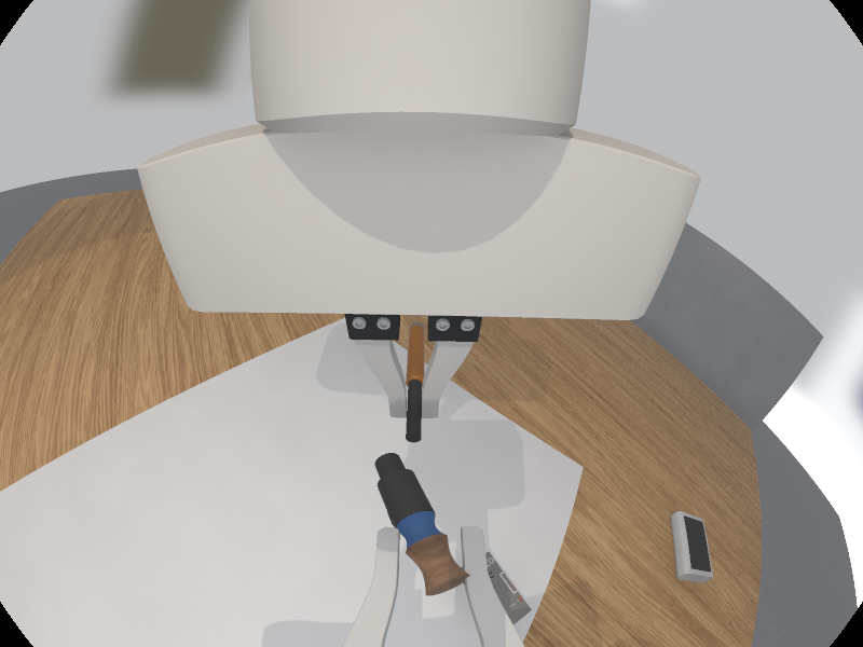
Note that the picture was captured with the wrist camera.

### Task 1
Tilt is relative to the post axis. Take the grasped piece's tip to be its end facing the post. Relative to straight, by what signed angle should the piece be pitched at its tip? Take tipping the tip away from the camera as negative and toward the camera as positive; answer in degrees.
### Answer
+8°

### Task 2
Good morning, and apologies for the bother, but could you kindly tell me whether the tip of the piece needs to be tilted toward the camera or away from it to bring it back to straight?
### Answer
Toward

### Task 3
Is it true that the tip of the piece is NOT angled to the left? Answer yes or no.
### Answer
no

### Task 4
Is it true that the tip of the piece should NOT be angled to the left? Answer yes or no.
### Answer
yes

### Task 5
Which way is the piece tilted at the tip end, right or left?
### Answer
Left

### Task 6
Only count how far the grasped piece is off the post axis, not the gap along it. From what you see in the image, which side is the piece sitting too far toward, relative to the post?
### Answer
The left

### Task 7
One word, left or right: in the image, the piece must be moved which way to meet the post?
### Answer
right
